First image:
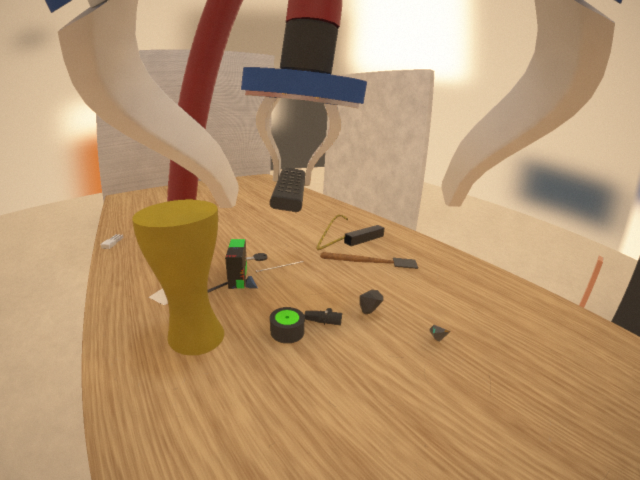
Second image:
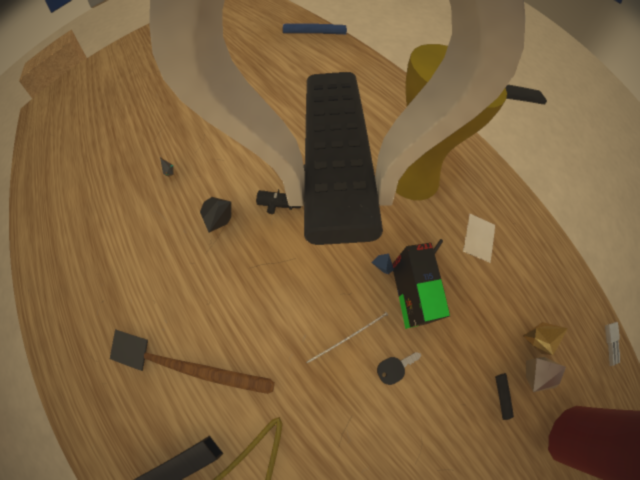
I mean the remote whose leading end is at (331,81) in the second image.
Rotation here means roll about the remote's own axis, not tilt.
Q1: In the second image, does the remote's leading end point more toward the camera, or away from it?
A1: away
